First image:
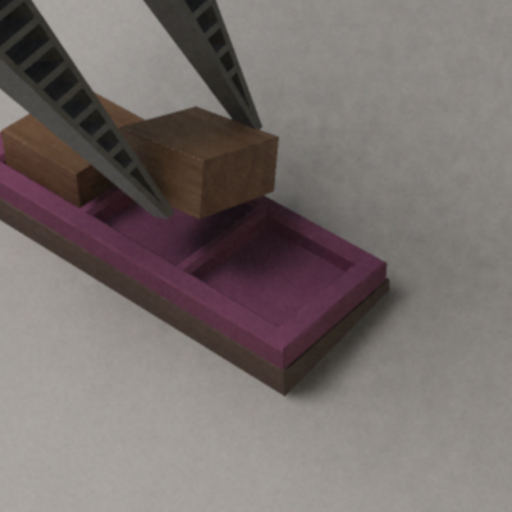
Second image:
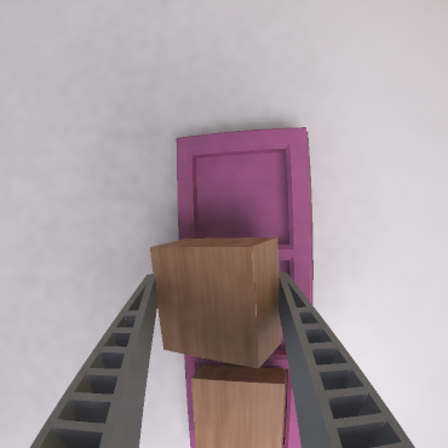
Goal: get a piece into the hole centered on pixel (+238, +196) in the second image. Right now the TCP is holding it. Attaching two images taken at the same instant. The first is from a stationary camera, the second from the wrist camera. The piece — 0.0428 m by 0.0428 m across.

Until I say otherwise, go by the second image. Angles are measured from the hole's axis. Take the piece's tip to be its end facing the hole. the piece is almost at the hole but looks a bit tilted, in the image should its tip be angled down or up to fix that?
its tip should be angled down.
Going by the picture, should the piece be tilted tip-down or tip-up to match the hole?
tip-down
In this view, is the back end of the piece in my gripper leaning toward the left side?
Yes
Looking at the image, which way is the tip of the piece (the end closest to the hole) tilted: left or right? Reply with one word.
right
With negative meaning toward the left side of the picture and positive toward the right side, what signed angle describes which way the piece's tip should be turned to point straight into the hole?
-17°
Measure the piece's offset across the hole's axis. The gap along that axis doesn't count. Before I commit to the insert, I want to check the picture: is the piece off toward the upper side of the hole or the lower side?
It's off toward the lower side in the picture.
